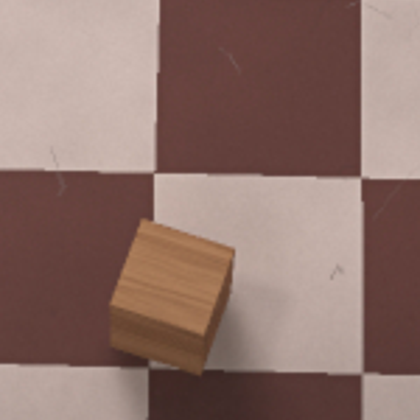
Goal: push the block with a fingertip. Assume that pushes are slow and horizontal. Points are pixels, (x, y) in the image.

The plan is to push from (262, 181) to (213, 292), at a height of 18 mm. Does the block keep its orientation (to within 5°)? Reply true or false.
false
